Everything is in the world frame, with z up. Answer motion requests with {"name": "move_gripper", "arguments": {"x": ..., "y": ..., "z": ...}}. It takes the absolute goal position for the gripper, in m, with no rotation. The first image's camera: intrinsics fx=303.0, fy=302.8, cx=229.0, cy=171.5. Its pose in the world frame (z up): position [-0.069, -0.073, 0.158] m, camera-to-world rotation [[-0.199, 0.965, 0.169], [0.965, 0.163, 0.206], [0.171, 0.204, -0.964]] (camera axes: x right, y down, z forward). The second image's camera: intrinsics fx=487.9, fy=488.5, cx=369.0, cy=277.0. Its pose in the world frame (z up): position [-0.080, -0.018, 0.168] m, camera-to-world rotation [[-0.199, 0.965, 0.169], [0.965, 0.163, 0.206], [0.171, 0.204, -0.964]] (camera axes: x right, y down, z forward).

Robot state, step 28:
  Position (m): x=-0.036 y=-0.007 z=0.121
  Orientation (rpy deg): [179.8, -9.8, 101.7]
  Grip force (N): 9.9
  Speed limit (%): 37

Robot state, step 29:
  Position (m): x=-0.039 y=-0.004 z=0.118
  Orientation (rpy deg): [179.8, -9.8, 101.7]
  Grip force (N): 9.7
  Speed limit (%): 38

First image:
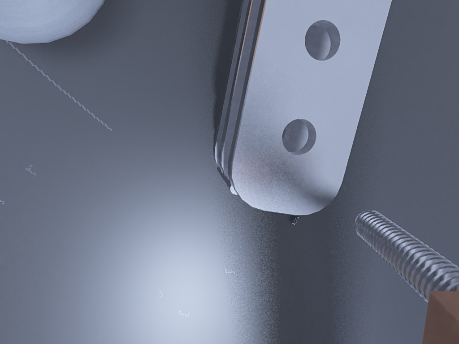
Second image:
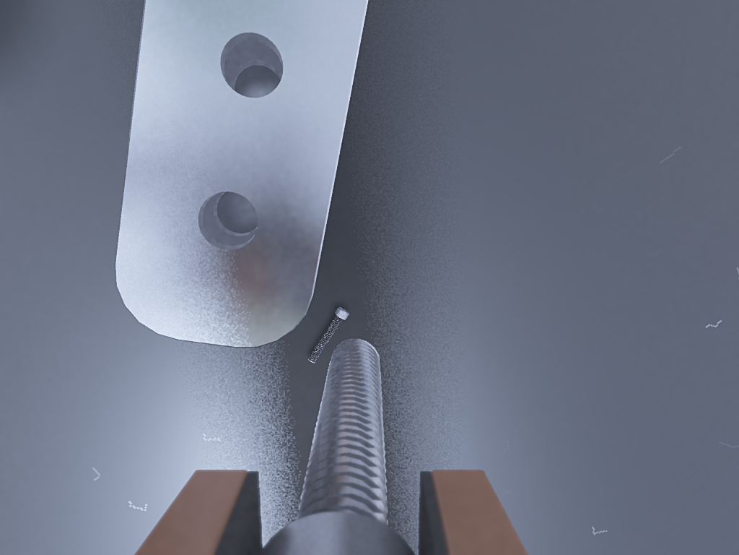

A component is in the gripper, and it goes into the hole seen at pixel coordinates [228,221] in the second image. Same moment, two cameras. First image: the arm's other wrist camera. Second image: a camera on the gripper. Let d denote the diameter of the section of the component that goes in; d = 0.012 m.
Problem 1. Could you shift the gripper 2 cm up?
{"name": "move_gripper", "arguments": {"x": -0.039, "y": -0.004, "z": 0.138}}

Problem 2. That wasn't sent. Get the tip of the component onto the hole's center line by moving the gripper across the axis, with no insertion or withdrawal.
{"name": "move_gripper", "arguments": {"x": -0.066, "y": -0.038, "z": 0.118}}
